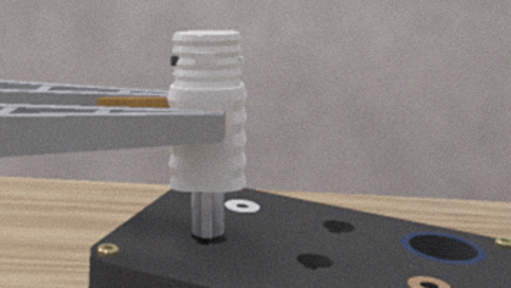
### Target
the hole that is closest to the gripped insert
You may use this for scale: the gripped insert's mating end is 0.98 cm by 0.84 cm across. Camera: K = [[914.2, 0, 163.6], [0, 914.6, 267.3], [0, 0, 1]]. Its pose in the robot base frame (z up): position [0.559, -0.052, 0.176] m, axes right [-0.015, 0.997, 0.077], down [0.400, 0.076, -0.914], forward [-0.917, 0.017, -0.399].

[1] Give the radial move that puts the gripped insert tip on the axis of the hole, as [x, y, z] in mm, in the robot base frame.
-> [1.5, 0.3, 0.0]

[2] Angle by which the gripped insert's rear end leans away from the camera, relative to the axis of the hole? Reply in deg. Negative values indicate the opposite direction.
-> 4

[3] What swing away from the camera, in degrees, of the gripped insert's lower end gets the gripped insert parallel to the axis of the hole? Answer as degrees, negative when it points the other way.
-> 4

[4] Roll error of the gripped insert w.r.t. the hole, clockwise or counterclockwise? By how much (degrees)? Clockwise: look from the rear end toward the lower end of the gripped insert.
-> 15 deg counterclockwise

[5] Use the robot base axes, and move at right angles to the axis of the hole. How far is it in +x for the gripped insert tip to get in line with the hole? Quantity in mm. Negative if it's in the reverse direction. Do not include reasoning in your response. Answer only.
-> 1.5

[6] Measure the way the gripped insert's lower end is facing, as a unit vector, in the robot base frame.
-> [0.07, 0.10, -0.99]

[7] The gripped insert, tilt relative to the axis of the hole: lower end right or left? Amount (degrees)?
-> 6 deg right
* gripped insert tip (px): (208, 232)
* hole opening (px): (209, 237)
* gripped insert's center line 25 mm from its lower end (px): (207, 138)
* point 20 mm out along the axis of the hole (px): (216, 163)
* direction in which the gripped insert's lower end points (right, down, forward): [0.02, 0.94, 0.33]
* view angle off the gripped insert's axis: 73 deg

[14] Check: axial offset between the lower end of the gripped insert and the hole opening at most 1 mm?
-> yes
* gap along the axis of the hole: 0.6 mm
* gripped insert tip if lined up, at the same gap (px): (209, 234)
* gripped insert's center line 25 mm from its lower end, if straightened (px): (217, 140)
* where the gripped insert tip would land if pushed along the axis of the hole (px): (207, 234)
